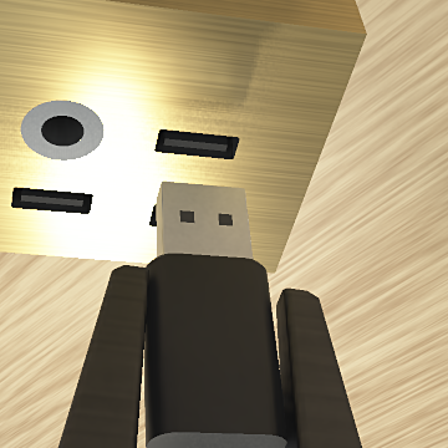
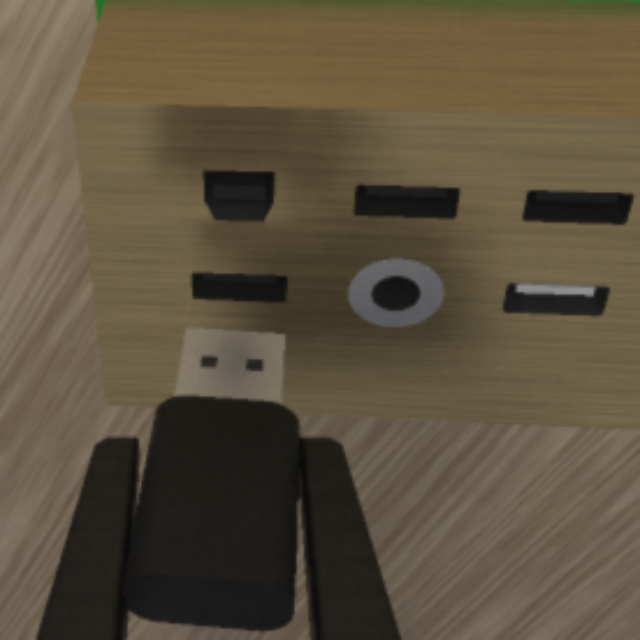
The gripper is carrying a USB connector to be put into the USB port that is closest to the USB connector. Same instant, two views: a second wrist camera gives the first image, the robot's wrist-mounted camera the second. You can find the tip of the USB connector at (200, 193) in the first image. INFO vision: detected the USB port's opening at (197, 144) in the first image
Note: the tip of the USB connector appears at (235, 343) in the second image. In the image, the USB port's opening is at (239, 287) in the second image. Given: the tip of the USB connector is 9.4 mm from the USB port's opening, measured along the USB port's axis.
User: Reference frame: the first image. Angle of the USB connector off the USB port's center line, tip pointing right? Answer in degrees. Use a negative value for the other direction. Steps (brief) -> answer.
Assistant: Tip at (200, 193)
30 mm back along its center line: (215, 412)
If it were straight, that would be at (214, 401)
The difference has a component of 0.1 px right
At about 8.89 px/mm, that's 0.1 / 8.89 = 0.0 mm
Its tail end leans asin(0.0 / 30) = 0° that way
So: 0

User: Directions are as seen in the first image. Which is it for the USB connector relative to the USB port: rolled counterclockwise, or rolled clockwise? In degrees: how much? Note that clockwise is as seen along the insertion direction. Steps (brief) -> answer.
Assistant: Across its tip, its midline runs from (158, 189) to (241, 196)
Matched to the USB port, that would run from (158, 190) to (241, 196)
So it's rolled about 1° clockwise
So: 1 degree clockwise

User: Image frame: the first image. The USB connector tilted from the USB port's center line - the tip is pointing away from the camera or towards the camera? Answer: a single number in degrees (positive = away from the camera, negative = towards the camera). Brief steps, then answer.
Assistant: If it were straight, the USB connector would be seen about 49° from end-on
It's seen about 54° from end-on
Its tail end leans 54 - 49 = 5° away from the camera, so its tip points towards the camera
So: -5
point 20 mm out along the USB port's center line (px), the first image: (204, 255)
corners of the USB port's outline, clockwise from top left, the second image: (191, 272), (287, 275), (286, 302), (192, 299)
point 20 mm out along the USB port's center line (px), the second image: (230, 415)
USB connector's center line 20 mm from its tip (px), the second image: (220, 479)
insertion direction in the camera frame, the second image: [0.07, -0.54, 0.84]
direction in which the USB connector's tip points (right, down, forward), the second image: [0.09, -0.47, 0.88]
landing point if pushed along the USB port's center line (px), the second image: (238, 287)
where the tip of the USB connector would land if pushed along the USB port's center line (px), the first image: (197, 144)

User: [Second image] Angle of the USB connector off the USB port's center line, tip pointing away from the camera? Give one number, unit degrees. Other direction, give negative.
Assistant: +5

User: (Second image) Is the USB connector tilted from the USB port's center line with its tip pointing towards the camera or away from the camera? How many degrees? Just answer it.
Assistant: 5 degrees away
